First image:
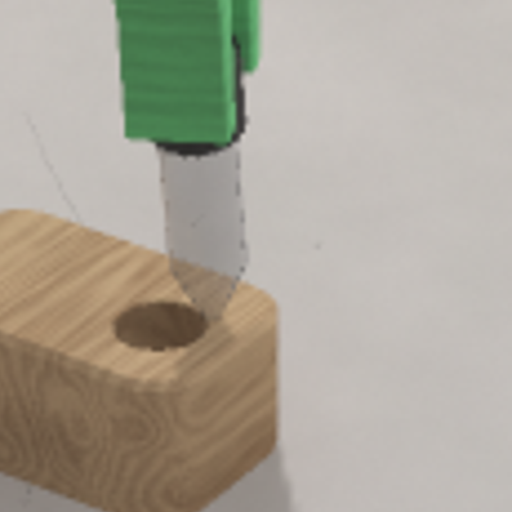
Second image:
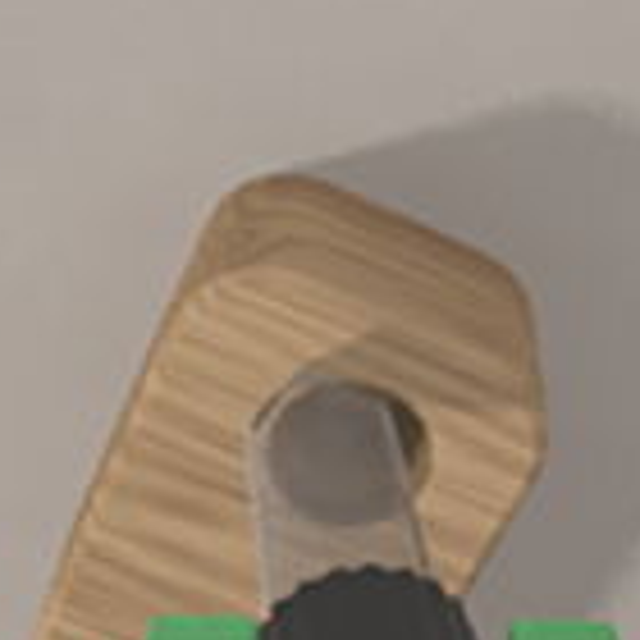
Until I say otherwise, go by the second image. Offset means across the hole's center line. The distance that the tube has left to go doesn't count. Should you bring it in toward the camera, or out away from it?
Out away from it
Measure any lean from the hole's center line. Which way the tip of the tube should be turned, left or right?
It should be turned to the right.
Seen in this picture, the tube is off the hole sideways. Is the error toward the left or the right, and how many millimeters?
Toward the left, 4.4 mm
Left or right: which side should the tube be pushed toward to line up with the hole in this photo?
right
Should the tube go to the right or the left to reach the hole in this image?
The right
